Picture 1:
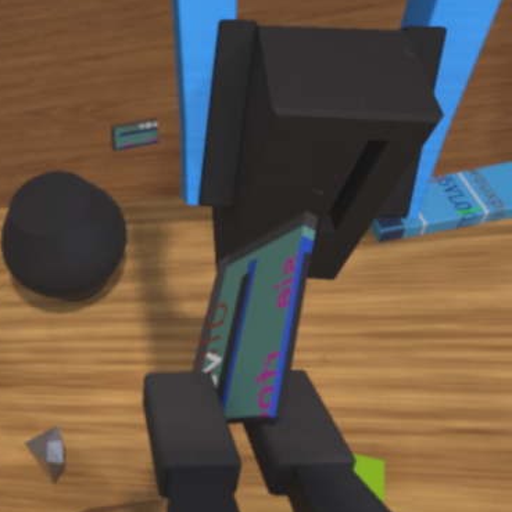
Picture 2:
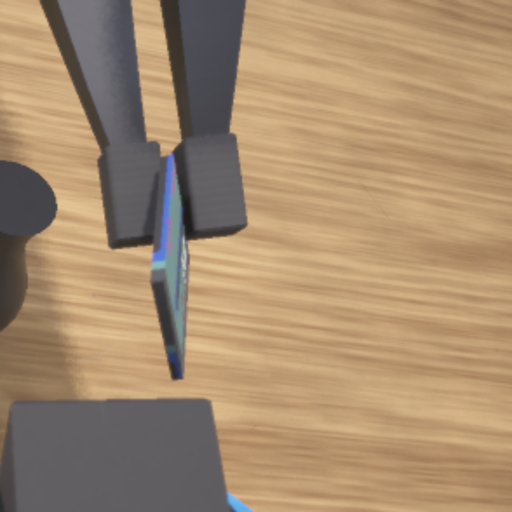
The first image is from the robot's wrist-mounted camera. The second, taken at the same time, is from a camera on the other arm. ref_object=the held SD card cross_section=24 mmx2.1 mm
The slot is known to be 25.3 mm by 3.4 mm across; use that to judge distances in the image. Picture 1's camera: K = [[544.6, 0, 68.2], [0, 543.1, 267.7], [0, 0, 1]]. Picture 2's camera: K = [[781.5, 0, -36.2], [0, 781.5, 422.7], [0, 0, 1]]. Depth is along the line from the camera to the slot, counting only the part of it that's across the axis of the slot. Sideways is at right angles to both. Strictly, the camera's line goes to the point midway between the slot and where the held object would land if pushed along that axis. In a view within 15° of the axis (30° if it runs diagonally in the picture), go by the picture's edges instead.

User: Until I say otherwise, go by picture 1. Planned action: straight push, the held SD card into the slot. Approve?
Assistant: No. Swing the held SD card's rear end 16 degrees right and 4 degrees to the near side, pivoting on its leading end. Turn it 22 degrees counterclockwise, as seen from its rear end. Shift the held SD card 16 mm right and 12 mm to the far side. Then guide it straight in.
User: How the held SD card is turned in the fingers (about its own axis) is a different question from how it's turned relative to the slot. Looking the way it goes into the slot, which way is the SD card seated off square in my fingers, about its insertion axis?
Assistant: Clockwise
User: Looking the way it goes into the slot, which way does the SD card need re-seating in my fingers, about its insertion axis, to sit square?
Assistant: Counterclockwise
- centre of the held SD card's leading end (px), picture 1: (262, 240)
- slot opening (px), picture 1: (350, 190)
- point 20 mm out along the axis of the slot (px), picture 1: (372, 274)
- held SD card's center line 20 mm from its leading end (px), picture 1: (239, 347)
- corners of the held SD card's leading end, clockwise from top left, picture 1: (219, 259), (306, 210), (317, 216), (228, 264)
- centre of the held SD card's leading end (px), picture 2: (168, 334)
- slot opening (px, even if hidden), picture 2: (54, 446)
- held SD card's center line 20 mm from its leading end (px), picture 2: (173, 252)
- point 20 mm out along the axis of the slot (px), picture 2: (45, 338)
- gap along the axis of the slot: 18 mm
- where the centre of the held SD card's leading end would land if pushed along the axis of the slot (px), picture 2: (183, 432)
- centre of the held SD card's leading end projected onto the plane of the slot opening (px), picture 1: (253, 167)
